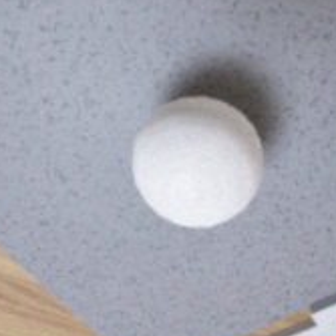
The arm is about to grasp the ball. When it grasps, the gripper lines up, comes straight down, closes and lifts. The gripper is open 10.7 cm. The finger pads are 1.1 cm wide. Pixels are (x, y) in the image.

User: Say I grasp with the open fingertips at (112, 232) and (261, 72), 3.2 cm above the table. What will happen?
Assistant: It's held firmly, and lifts cleanly.
